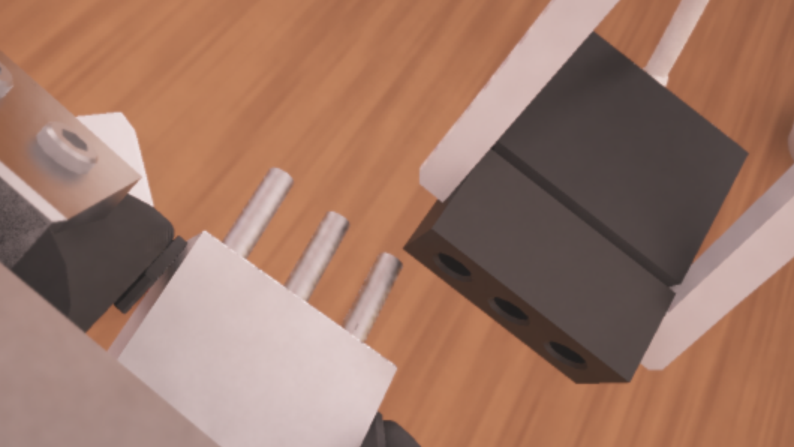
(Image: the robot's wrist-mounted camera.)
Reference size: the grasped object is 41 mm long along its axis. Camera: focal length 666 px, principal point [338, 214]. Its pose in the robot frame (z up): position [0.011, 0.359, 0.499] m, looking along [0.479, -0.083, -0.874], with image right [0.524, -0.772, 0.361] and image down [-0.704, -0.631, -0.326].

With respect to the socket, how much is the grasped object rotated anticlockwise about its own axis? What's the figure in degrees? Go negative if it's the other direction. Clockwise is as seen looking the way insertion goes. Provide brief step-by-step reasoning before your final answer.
Across its leading end, its midline runs from [270, 168] to [400, 267]
Matched to the socket, that would run from [265, 175] to [409, 263]
So it's rolled about 14° clockwise
Final answer: -14
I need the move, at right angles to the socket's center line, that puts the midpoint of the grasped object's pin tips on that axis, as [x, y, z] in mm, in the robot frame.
[-0.8, -31.7, 4.6]
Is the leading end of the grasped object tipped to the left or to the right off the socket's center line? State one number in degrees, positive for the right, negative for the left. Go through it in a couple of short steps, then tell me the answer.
Leading end at [337, 219]
30 mm back along its center line: [245, 380]
If it were straight, that would be at [224, 367]
The difference has a component of 26.1 px to the right
At about 6.58 px/mm, that's 26.1 / 6.58 = 4.0 mm
Its back end leans asin(4.0 / 30) = 8° that way, so its leading end points to the left
Final answer: -8
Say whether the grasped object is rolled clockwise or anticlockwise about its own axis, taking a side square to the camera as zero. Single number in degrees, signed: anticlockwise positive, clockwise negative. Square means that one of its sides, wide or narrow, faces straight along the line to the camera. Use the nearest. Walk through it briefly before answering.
Across its leading end, its midline runs from [270, 168] to [400, 267]
Square to the camera, that would run from [264, 177] to [411, 262]
So it's rolled about 18° clockwise
Final answer: -18
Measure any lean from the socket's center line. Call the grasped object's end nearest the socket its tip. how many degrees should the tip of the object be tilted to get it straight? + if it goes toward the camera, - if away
+4°
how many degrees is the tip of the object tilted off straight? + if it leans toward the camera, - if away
-4°
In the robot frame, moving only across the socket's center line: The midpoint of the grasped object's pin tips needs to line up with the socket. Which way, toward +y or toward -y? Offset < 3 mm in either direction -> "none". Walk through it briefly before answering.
Move to the right ≈ 31.9 mm, along [-0.04, -0.97, 0.24]
Move further from the camera ≈ 3.1 mm, along [0.16, -0.24, -0.96]
y: 31.9 × -0.97 + 3.1 × -0.24 = -31.7 mm
Final answer: -y
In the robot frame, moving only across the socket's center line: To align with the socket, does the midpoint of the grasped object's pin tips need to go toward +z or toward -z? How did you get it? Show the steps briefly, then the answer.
Move to the right ≈ 31.9 mm, along [-0.04, -0.97, 0.24]
Move further from the camera ≈ 3.1 mm, along [0.16, -0.24, -0.96]
z: 31.9 × 0.24 + 3.1 × -0.96 = 4.7 mm
Final answer: +z
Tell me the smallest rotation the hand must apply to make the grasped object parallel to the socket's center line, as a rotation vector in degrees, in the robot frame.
[1, -6, -6]
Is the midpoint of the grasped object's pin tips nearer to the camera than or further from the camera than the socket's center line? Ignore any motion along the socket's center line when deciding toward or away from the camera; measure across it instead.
nearer
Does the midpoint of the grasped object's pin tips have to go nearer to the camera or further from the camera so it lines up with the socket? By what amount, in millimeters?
3.1 mm further
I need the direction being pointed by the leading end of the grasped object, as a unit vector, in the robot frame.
[0.99, 0.11, 0.07]
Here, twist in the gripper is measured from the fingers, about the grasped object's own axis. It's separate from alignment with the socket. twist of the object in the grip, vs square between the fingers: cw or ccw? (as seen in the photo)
cw
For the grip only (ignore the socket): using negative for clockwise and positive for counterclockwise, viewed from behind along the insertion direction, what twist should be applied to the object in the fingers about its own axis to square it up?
5°
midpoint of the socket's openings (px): [508, 311]
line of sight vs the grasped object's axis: 66°
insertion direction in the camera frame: [0.58, -0.75, 0.33]
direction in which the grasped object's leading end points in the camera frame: [0.46, -0.79, 0.41]
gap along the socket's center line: 5.0 mm
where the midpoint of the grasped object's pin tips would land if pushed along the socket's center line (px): [354, 197]
